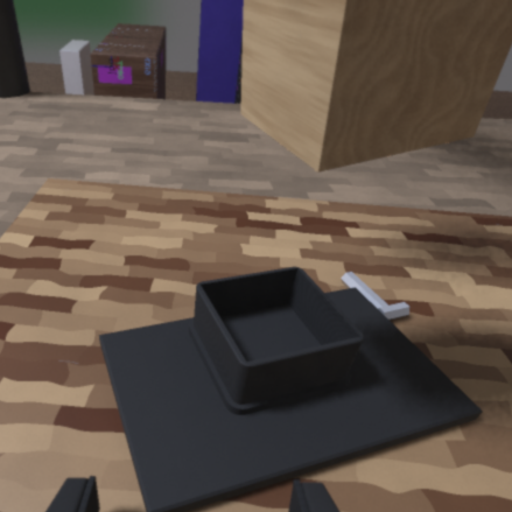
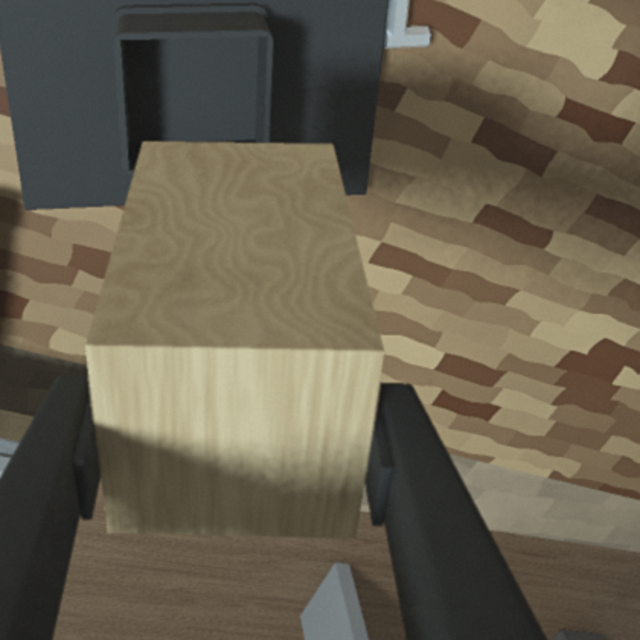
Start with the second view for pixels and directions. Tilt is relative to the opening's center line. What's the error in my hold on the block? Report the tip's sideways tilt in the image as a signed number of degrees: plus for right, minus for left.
7°
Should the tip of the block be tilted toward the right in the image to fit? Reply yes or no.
no
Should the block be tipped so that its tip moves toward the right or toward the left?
Its tip should move toward the left.
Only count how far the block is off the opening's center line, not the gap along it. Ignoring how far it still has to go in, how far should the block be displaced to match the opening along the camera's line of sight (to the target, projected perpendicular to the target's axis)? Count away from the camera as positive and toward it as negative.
-3.8 mm
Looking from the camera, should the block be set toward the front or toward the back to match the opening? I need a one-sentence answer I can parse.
It should be set toward the front.
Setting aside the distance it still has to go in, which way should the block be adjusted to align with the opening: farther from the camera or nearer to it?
Nearer
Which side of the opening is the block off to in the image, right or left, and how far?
Right, 5.6 mm
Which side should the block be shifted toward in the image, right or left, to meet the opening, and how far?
Left, 5.6 mm
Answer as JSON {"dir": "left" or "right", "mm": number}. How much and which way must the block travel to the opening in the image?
{"dir": "left", "mm": 5.6}
